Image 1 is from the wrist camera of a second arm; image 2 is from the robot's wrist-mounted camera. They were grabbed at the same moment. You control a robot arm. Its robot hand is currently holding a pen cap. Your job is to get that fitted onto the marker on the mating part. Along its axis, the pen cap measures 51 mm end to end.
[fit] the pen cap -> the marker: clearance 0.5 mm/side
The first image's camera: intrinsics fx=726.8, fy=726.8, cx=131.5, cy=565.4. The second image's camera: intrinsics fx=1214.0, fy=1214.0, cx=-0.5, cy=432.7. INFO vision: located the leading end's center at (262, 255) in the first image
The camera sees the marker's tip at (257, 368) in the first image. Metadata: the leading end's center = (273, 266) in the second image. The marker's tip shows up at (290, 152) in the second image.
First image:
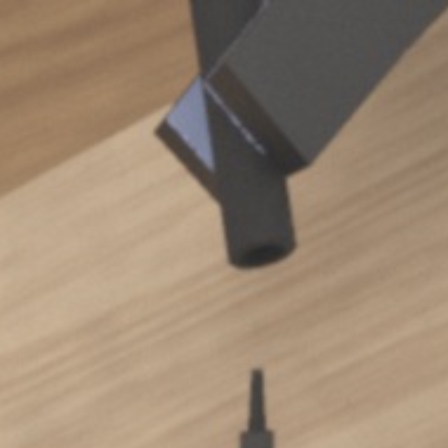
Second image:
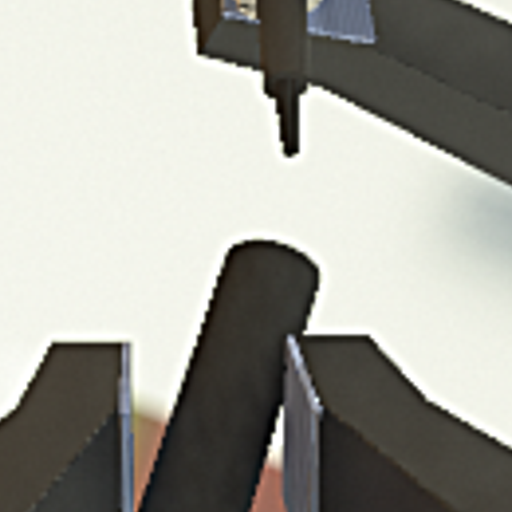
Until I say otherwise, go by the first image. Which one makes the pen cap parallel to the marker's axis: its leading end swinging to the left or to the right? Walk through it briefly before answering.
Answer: Leading end at (262, 255)
30 mm back along its center line: (234, 69)
If it were straight, that would be at (263, 35)
The difference has a component of 29.8 px to the left
At about 6.64 px/mm, that's 29.8 / 6.64 = 4.5 mm
Its rear end leans asin(4.5 / 30) = 9° that way, so its leading end points to the right
Final answer: Left
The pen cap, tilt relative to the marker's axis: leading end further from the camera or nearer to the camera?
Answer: Nearer
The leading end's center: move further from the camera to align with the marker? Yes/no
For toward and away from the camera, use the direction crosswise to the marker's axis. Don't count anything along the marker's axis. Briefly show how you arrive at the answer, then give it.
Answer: The first image: leading end at (262, 255), marker at (257, 368)
The second image: leading end at (273, 266), marker at (290, 152)
Let g be the gap along the axis, d the offset away from the first image's camera, and s the offset to the right in the first image
s ≈ 0.7 mm
In the first image it looks 17.4 mm out along the axis: 1.0 g + 0.03 d = 17.4
In the second image it looks -2.6 mm across the axis (right is positive): -0.84 d + 0.54 s = -2.6
Solving: g = 17.3 mm, d = 3.5 mm
Final answer: No
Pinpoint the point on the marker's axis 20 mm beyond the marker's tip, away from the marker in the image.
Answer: (257, 234)
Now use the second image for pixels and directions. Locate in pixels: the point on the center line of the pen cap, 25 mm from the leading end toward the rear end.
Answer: (209, 463)
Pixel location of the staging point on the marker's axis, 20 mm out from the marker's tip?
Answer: (299, 296)
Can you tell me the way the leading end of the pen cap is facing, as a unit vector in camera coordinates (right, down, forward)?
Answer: [0.35, -0.88, 0.34]
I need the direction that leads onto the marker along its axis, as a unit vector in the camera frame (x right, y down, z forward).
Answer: [0.05, -0.91, 0.42]
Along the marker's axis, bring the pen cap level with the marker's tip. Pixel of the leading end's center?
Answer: (266, 141)
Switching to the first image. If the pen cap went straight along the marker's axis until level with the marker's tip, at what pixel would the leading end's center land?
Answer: (261, 367)
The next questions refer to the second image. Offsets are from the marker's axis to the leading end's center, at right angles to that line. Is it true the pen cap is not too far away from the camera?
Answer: Yes
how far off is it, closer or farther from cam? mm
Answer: closer, 2.5 mm
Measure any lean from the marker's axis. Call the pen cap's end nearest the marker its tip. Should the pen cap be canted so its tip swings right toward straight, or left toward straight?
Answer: Left
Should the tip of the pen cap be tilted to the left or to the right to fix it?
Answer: The tip should be tilted to the left.
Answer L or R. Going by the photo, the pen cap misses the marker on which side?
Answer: L
